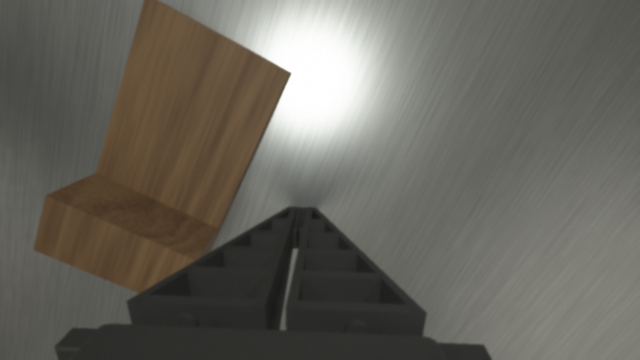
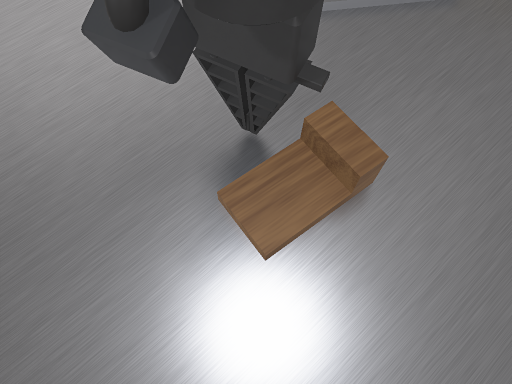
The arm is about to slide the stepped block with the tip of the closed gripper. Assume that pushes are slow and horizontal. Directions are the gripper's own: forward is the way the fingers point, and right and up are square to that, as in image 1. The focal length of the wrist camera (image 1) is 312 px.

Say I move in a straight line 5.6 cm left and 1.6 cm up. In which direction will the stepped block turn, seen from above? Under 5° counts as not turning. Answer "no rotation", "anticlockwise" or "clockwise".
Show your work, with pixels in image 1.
The push goes from [302, 216] to [170, 177].
In image 1, it goes mostly left.
The center of mass is at [167, 177]. Projected to the push's height, it's at [171, 174].
The push's line passes through the center of mass.
Pushing left, through the center of mass, slides it with almost no turn.
Answer: no rotation

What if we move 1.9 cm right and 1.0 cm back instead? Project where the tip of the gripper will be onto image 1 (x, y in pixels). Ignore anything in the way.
[345, 227]
